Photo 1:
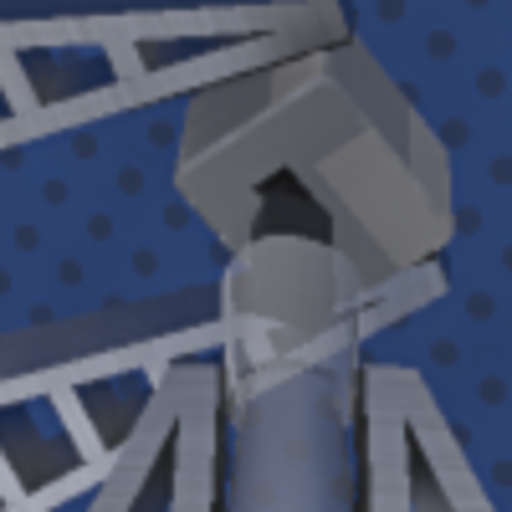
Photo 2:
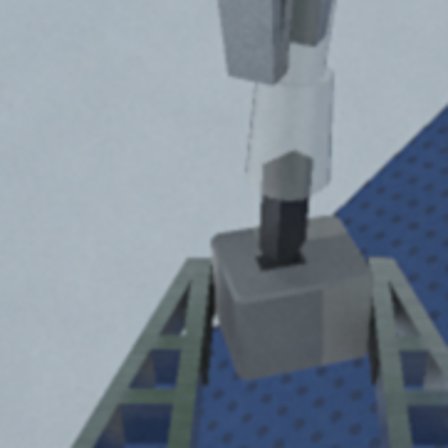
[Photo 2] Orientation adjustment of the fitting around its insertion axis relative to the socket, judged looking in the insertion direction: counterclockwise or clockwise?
clockwise
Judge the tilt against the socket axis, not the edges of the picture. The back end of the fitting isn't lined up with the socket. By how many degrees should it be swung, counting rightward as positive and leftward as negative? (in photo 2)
-4°
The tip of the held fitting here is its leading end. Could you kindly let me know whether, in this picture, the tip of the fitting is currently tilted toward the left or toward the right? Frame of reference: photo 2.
The tip is tilted toward the left.
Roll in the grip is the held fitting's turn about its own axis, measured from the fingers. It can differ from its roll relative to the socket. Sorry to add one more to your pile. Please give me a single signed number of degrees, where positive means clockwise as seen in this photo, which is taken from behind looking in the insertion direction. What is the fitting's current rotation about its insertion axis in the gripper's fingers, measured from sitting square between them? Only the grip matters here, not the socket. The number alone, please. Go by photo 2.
21
